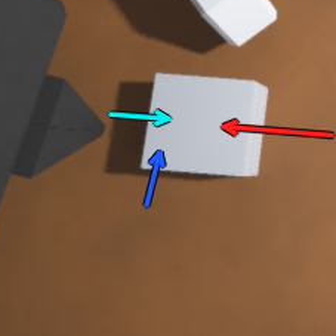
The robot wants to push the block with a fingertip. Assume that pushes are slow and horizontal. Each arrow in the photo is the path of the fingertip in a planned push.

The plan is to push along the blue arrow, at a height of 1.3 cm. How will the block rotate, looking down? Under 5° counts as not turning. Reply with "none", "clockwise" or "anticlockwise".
clockwise
